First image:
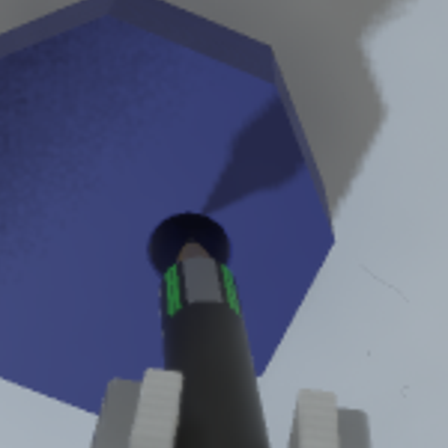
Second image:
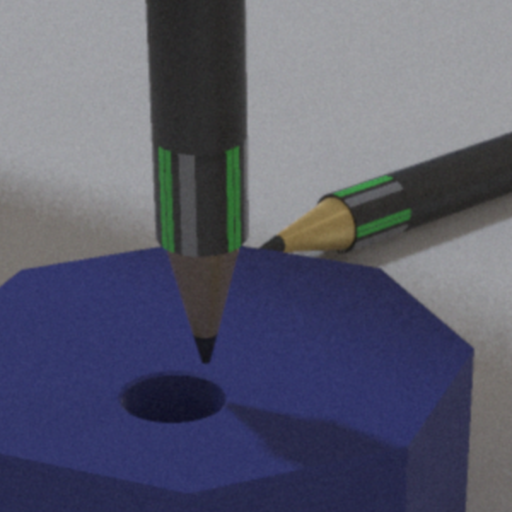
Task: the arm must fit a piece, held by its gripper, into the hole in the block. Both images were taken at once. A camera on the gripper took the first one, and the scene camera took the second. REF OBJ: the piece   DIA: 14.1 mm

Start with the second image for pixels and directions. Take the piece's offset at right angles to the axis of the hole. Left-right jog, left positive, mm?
5.2 mm
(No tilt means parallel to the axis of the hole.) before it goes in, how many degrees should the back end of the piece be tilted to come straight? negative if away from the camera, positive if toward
-6°
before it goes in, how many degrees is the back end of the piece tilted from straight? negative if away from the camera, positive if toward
+6°
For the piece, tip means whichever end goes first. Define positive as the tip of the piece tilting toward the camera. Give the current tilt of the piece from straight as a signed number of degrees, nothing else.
-6
